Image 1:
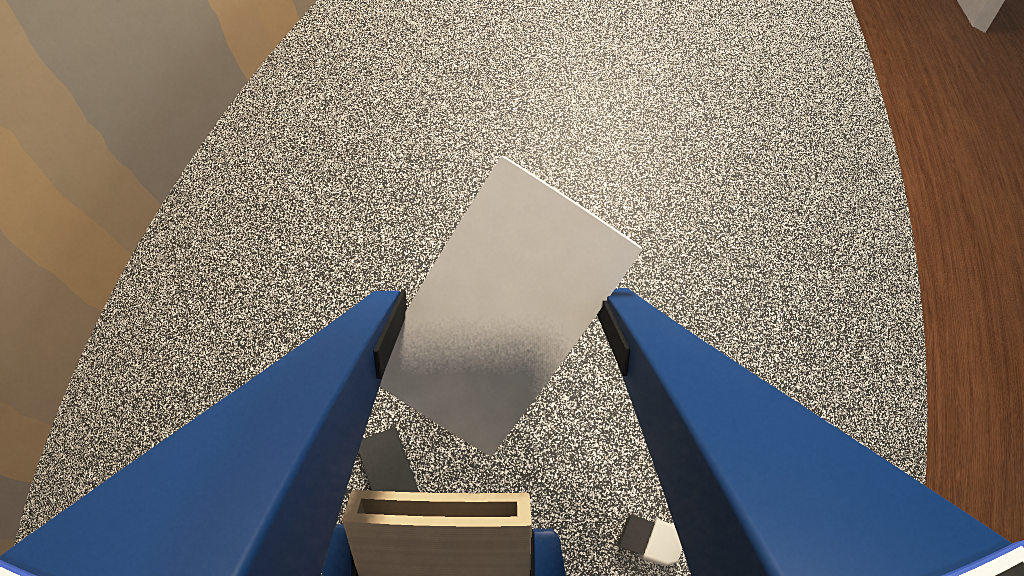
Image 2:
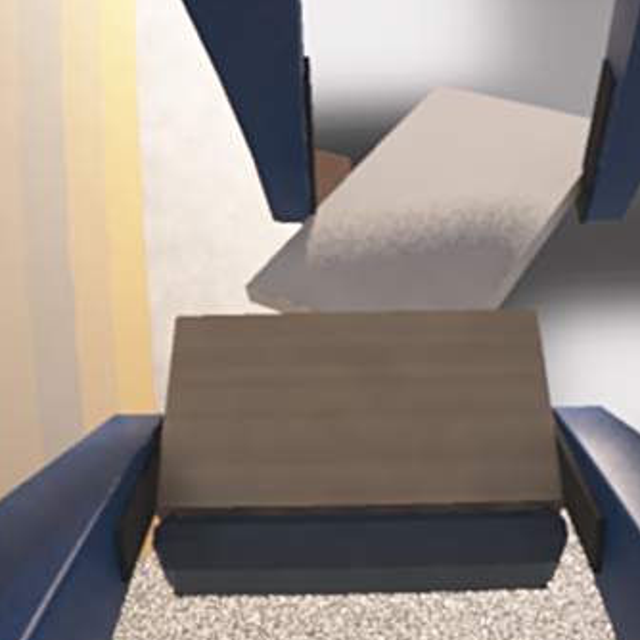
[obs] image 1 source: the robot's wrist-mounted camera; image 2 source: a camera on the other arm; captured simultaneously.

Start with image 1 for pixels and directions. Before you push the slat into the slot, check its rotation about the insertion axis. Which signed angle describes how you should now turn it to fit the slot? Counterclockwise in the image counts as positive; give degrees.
+9.9°

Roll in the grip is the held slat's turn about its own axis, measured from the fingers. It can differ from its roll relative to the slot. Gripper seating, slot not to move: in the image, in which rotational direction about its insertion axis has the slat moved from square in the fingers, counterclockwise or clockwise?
Clockwise

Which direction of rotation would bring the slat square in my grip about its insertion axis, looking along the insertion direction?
Counterclockwise

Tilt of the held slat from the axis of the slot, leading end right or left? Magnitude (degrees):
32.6 degrees left

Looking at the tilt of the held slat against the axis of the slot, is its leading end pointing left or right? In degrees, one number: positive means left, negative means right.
32.6

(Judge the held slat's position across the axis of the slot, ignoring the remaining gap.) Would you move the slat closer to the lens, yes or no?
Yes

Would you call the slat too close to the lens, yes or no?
No
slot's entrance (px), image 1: x=436, y=508
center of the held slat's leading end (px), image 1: x=430, y=416
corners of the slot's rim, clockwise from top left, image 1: x=361, y=498, x=517, y=501, x=517, y=516, x=356, y=513
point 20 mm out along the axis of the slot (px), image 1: x=428, y=429
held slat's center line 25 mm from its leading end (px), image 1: x=492, y=322
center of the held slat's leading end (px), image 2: x=342, y=327
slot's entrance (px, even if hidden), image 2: x=356, y=340
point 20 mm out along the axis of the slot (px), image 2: x=354, y=205
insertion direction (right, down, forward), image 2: [0.03, 0.83, -0.56]
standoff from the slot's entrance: 13.1 mm
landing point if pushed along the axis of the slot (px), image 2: x=342, y=415
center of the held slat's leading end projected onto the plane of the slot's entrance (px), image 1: x=434, y=464
